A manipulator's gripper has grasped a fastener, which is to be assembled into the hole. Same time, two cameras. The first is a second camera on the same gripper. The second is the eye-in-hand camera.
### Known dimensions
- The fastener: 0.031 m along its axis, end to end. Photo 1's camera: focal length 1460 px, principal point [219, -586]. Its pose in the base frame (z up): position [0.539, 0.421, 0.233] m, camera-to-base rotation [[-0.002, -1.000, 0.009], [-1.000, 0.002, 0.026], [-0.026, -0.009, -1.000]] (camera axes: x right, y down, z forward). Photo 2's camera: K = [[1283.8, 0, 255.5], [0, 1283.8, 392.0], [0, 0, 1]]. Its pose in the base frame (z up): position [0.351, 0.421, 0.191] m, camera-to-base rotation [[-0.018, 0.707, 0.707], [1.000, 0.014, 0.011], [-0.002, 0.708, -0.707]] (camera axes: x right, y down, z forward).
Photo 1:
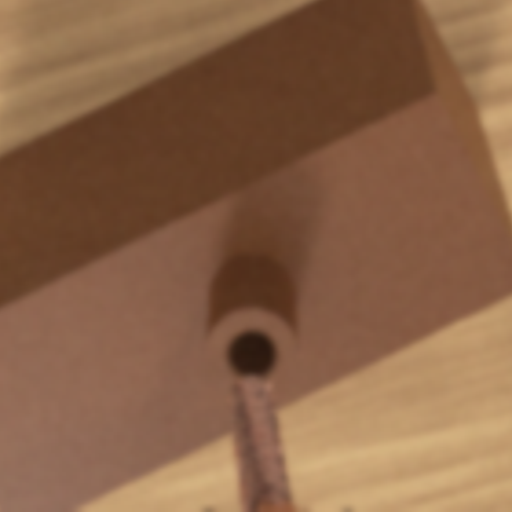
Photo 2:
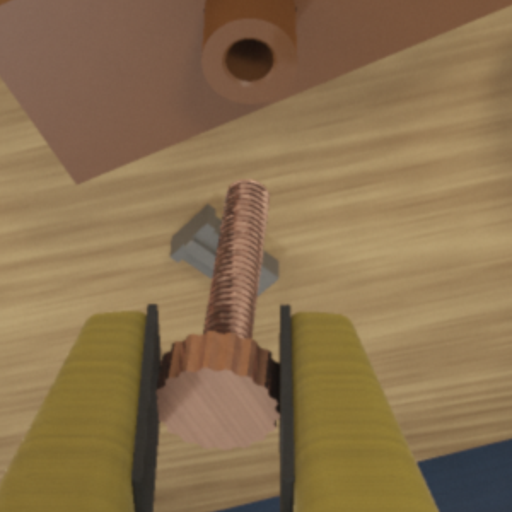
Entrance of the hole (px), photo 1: [252, 356]
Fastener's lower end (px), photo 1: [251, 399]
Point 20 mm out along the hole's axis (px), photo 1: [251, 477]
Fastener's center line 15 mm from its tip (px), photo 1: [264, 490]
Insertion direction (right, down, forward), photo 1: [0.03, 0.01, 1.00]
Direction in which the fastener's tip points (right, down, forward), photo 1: [-0.06, 0.09, 0.99]
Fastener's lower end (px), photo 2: [248, 195]
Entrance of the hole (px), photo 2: [249, 62]
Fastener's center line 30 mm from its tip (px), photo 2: [217, 402]
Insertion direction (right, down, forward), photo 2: [0.00, -0.71, 0.71]
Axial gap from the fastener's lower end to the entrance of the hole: 17.1 mm
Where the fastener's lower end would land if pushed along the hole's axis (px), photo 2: [249, 108]
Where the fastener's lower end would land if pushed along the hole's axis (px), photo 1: [251, 302]
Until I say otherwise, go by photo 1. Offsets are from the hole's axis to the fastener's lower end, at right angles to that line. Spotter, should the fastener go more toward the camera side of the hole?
No
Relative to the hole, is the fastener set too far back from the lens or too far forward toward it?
Too far forward toward the lens, 6.3 mm.
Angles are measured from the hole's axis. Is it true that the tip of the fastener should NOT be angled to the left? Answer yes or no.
yes
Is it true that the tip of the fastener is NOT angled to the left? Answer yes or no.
no
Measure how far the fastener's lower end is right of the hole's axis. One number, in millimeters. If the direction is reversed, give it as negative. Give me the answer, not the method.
-0.1
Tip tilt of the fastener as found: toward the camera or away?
As found, the tip is tilted 4.5° away from the camera.
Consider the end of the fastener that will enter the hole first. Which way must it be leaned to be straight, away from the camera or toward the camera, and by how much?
Toward the camera, 4.5°
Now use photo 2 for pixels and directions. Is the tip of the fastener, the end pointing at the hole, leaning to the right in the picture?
Yes
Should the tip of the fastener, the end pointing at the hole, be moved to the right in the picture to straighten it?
No
